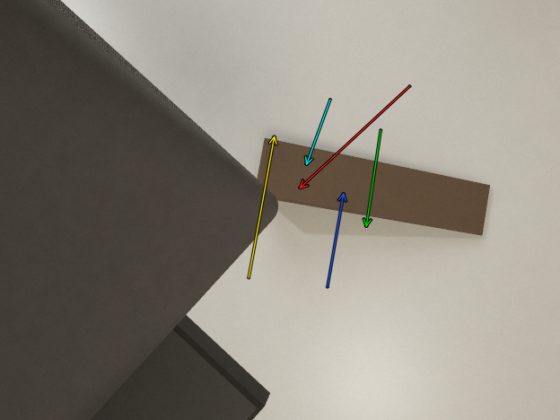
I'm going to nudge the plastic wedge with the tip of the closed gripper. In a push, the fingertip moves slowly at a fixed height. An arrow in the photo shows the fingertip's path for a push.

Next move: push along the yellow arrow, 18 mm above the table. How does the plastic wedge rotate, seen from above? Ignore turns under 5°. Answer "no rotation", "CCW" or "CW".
CW
